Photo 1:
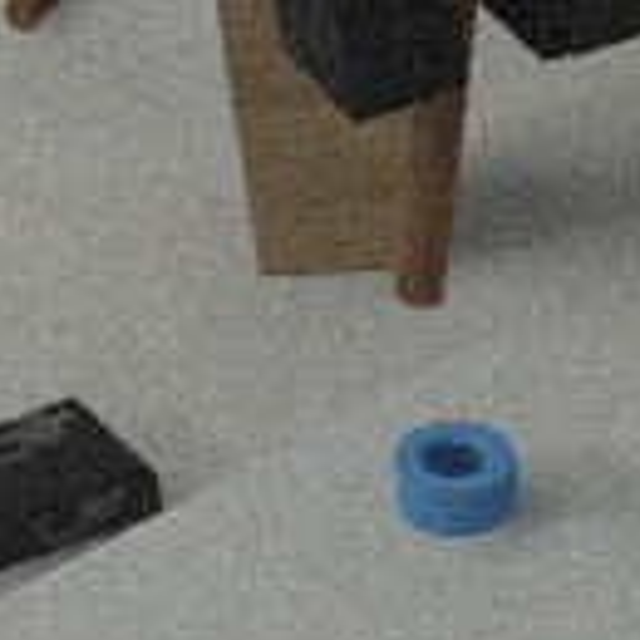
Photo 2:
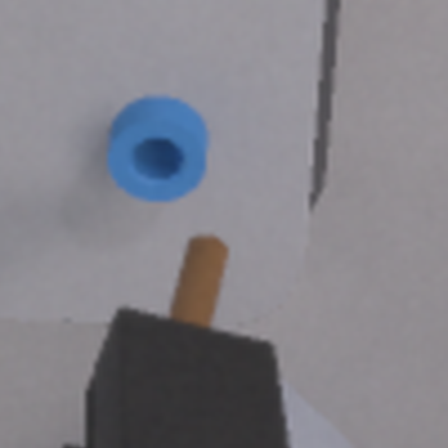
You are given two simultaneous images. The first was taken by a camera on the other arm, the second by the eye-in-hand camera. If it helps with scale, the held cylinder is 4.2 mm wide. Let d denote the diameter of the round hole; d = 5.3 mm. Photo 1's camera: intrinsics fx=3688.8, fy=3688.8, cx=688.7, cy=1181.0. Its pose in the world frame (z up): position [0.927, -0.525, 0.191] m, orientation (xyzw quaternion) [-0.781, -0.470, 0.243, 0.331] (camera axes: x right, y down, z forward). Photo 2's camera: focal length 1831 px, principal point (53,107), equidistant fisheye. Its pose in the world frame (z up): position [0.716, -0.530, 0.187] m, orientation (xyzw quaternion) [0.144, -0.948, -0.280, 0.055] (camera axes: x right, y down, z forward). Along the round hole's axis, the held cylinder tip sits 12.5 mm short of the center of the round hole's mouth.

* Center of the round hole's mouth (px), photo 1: (454,455)
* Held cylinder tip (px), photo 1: (419,292)
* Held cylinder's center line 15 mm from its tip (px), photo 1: (436,137)
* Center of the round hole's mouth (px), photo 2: (156,162)
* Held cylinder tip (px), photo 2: (207,250)
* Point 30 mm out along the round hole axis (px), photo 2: (139,352)
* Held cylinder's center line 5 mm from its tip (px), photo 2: (198,284)
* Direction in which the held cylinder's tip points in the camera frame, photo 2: [0.23, -0.58, 0.78]
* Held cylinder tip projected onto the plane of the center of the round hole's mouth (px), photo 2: (210,177)
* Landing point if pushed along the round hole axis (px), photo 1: (424,419)
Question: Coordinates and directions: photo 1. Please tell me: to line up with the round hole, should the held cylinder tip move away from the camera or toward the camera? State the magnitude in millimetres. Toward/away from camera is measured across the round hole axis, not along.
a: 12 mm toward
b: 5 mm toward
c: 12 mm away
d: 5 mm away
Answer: b
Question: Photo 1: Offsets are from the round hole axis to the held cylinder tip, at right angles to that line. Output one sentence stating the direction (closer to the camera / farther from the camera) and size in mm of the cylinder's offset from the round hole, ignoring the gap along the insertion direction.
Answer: The cylinder is 5 mm farther from the camera.
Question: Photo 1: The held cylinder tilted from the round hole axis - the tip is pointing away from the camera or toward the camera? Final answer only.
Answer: Away
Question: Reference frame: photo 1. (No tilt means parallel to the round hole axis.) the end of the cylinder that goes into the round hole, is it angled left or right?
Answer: left
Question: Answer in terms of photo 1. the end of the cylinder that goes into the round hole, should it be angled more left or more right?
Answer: right
